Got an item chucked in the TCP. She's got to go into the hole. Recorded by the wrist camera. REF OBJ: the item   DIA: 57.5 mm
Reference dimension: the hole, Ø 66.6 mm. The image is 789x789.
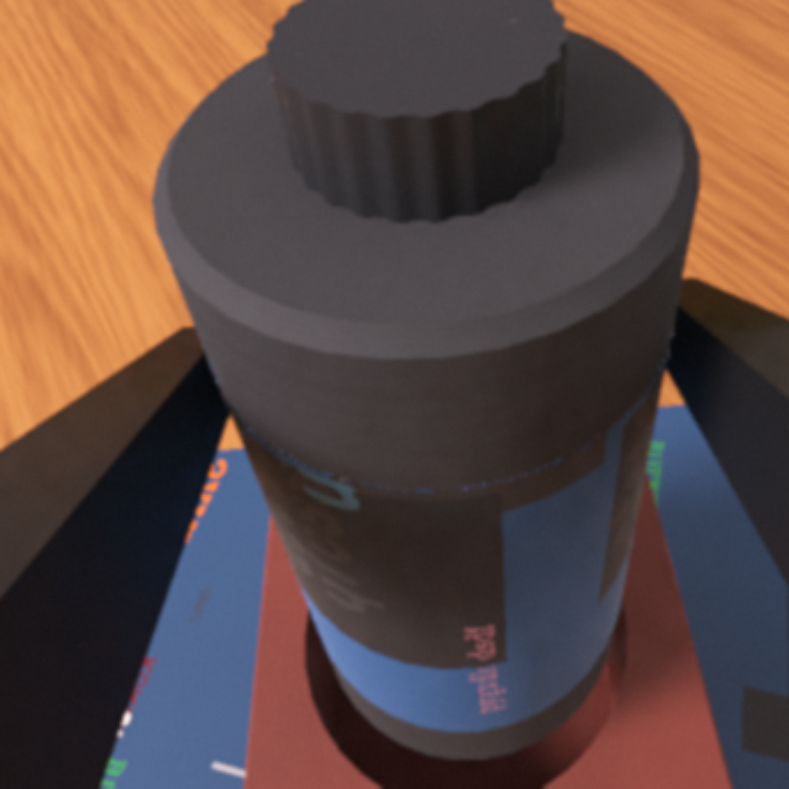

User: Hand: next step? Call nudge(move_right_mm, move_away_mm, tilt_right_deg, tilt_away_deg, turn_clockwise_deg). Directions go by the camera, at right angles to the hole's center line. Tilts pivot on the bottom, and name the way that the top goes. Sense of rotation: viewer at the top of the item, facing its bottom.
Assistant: nudge(-1.4, -0.2, 0, 0, 0)
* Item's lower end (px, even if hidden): (470, 598)
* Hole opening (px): (465, 620)
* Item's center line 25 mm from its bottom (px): (465, 538)
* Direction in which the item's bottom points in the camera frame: [0.03, 0.73, 0.69]
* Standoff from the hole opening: 9.6 mm
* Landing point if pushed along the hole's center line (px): (472, 618)
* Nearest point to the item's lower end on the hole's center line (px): (463, 600)
